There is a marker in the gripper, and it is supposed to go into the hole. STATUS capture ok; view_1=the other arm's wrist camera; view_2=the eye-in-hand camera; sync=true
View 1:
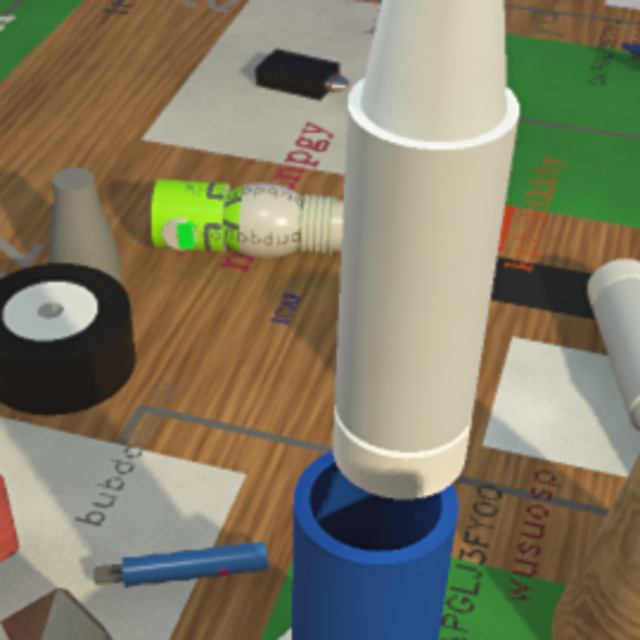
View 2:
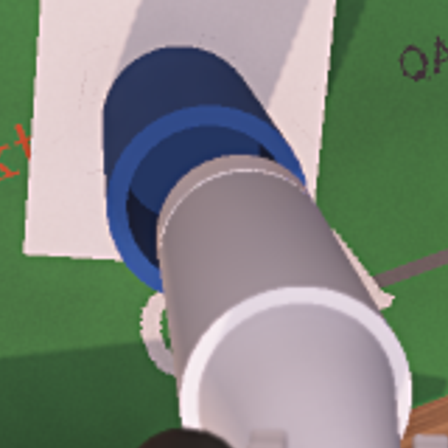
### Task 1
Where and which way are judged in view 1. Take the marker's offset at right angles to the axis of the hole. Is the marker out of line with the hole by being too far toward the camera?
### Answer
No

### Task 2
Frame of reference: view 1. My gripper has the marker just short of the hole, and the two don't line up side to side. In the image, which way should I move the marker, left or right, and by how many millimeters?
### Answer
Left, 2.6 mm

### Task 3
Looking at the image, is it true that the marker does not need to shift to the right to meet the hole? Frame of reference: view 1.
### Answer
Yes

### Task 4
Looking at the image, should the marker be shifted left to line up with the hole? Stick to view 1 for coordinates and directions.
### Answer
Yes
